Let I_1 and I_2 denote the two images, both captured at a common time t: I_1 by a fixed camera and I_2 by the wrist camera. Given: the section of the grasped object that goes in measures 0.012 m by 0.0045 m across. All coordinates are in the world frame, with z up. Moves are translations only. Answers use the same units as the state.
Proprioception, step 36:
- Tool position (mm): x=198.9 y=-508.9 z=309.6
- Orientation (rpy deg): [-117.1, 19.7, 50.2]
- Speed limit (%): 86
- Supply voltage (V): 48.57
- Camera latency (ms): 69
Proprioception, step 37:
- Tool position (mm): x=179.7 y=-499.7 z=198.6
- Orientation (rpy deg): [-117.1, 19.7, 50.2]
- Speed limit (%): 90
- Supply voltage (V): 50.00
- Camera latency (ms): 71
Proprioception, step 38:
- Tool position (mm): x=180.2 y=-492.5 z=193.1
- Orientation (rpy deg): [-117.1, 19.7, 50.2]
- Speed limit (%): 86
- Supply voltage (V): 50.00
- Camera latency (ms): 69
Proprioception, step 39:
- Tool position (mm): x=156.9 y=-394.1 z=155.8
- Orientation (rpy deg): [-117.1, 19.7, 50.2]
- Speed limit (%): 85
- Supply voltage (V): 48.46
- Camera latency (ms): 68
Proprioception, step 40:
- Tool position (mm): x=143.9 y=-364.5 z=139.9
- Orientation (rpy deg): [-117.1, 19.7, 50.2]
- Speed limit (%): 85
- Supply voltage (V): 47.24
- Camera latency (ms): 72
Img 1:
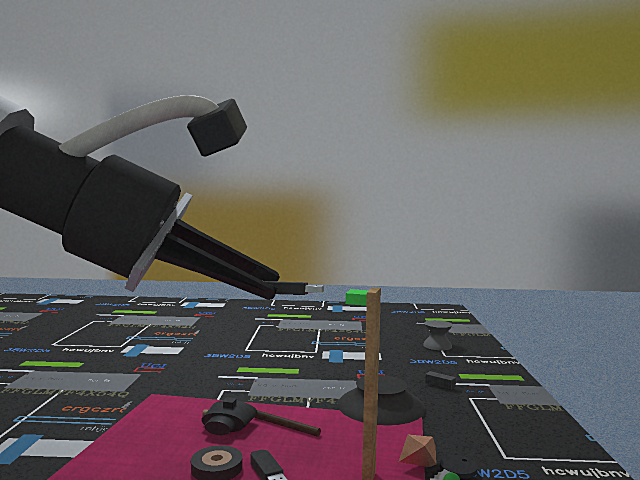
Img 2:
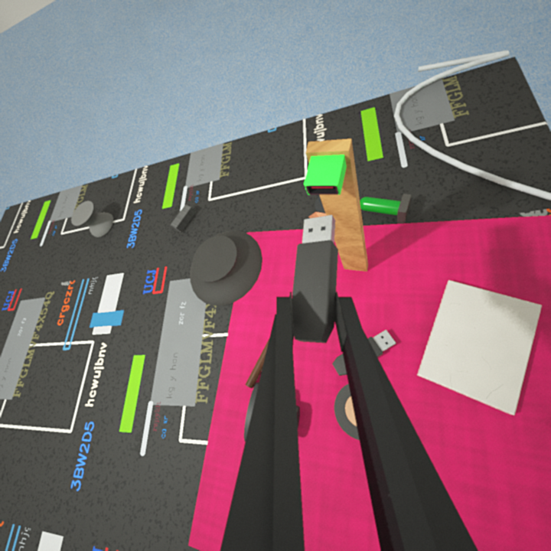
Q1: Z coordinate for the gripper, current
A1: 139.9
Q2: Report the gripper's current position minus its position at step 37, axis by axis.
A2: x=-35.8 y=135.2 z=-58.7
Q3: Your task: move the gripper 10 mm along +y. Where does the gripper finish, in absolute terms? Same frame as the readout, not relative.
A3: x=143.9 y=-354.5 z=139.9
